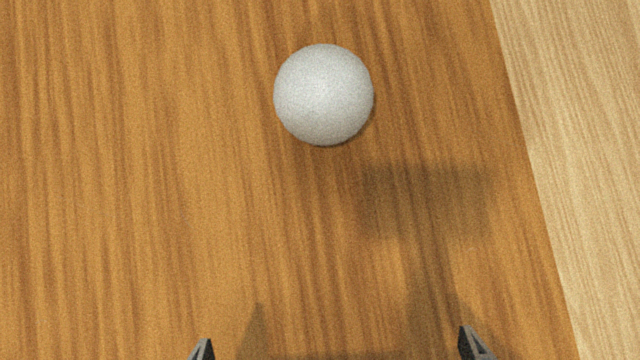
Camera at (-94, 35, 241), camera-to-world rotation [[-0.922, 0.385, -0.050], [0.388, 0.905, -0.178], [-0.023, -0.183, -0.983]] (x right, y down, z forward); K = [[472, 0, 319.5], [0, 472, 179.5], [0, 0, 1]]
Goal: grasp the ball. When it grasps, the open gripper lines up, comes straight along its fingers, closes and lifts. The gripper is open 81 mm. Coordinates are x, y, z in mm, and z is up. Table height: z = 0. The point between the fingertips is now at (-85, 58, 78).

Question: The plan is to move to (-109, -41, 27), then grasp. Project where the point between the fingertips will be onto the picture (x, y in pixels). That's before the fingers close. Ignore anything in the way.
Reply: (299, 105)

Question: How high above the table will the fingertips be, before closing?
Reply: 27 mm

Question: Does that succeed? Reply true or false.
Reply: true

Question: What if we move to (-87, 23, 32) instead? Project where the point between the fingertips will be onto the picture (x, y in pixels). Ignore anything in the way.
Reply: (305, 247)
